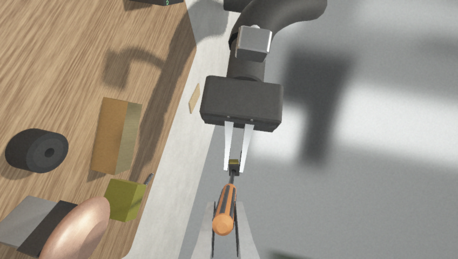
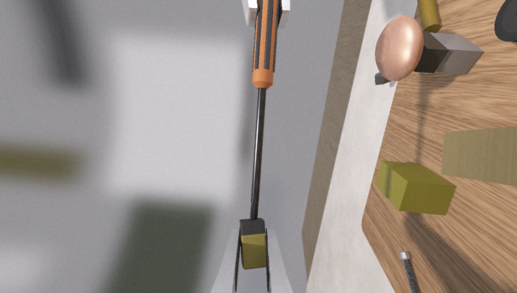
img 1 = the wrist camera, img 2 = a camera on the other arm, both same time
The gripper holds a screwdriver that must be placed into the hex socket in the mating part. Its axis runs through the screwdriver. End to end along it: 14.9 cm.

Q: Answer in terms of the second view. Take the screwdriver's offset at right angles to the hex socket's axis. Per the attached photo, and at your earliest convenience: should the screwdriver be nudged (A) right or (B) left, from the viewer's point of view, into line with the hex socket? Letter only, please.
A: B
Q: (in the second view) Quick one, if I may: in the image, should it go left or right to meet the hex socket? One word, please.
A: left
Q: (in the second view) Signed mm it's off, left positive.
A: -1.3 mm
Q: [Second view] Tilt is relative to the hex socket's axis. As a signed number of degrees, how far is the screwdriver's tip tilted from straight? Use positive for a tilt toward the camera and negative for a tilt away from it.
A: -12.6°
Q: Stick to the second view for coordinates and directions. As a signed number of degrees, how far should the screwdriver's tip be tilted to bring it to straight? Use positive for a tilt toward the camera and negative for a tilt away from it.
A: +12.6°
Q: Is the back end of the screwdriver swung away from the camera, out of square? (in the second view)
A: No
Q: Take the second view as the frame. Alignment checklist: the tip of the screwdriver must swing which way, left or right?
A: right
